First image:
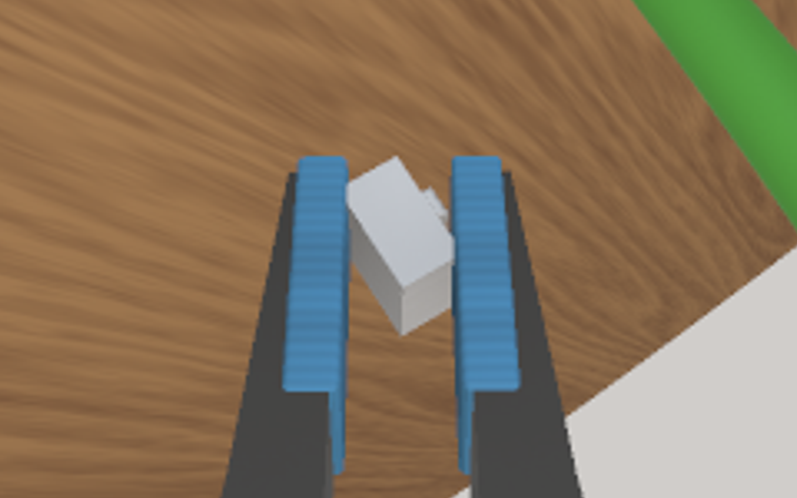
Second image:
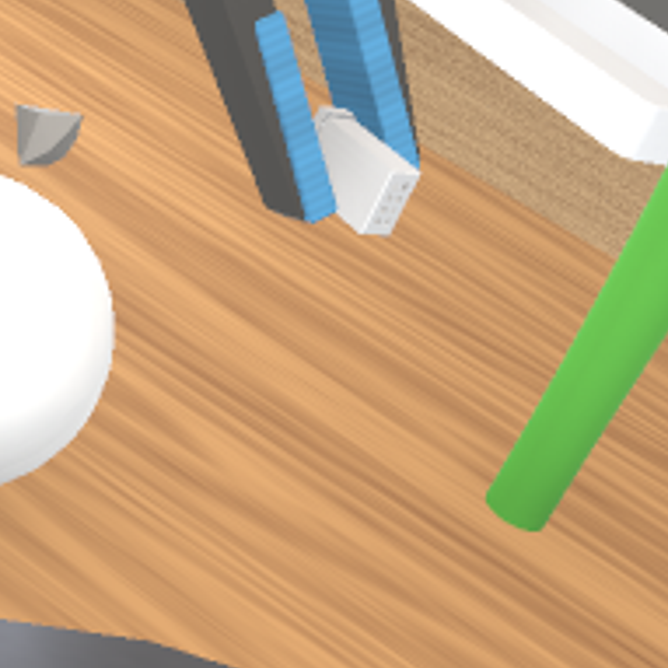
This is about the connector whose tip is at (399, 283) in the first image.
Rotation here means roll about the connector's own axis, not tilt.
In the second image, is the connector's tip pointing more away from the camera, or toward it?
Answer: toward

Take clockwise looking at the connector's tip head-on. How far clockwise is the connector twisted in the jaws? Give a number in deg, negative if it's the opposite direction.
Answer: 31.4

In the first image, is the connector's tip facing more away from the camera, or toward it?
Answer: away
